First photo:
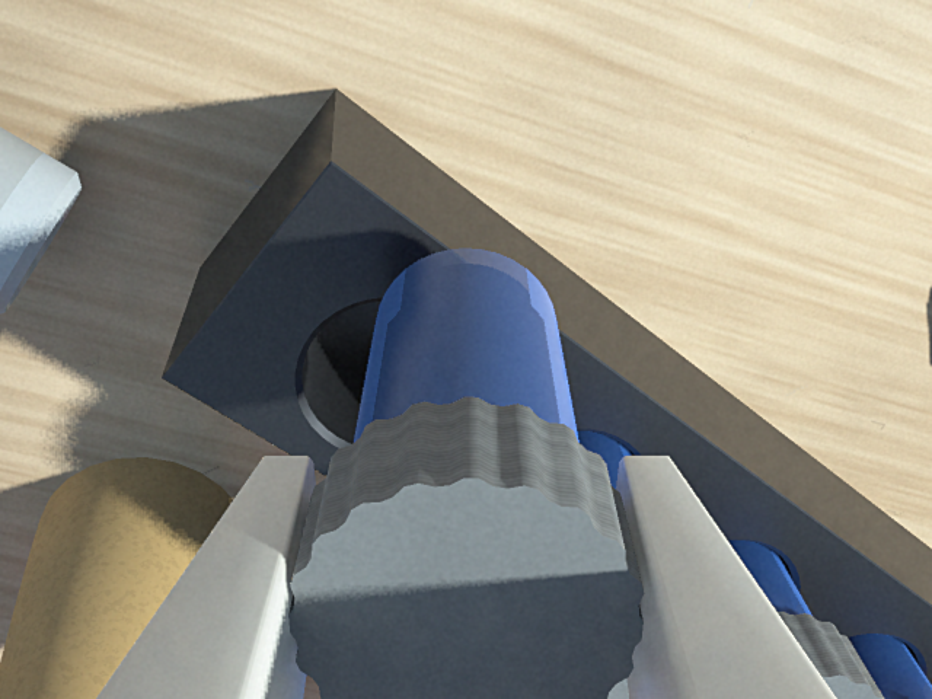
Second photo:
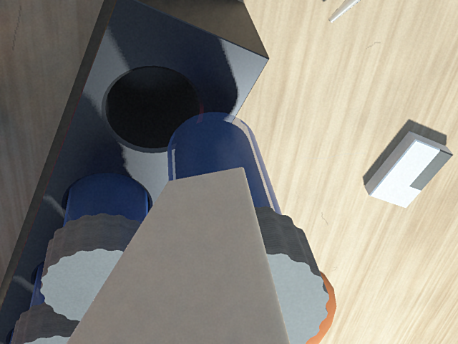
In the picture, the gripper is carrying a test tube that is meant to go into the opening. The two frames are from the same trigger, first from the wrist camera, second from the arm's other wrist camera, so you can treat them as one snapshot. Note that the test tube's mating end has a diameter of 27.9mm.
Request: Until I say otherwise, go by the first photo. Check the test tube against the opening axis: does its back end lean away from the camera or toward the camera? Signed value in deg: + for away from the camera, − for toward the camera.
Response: -1

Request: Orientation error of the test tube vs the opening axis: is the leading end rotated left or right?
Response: right

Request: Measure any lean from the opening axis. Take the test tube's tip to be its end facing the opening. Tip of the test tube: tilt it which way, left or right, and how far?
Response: 5° to the left

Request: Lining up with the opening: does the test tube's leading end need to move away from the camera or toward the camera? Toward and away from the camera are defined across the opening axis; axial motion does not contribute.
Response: away

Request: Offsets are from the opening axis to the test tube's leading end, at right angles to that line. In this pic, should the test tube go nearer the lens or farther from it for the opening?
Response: Farther
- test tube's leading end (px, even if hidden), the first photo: [466, 330]
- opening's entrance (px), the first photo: [388, 381]
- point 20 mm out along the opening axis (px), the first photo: [392, 445]
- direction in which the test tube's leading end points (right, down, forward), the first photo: [0.00, -0.46, 0.89]
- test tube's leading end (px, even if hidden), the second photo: [212, 151]
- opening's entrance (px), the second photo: [153, 112]
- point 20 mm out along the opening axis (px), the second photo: [154, 149]
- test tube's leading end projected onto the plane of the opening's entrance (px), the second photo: [208, 131]
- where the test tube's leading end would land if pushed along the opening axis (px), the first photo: [459, 299]
